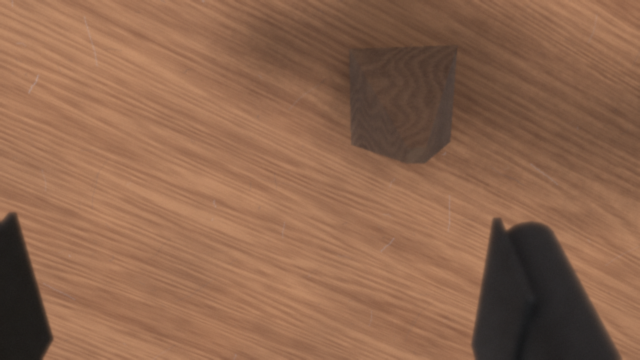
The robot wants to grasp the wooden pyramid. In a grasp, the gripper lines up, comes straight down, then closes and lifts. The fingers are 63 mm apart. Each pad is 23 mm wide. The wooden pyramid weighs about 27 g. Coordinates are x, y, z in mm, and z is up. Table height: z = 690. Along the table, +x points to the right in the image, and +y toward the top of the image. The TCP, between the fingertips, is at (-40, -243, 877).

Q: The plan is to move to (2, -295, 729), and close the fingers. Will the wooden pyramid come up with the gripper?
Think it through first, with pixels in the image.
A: Open fingertips: (331, 141) and (492, 142)
Their height above the table: 39 mm
Way in: clear.
The fingers overlap it by 17 mm from their tips.
Width at the pads: 18 mm
Once gripped, the pads press on it about 20° from head-on.
Weight: about 27 g
Center of mass: (405, 111), 0 mm horizontally from the middle of where it's gripped
The pads can hold that.
Answer: Yes
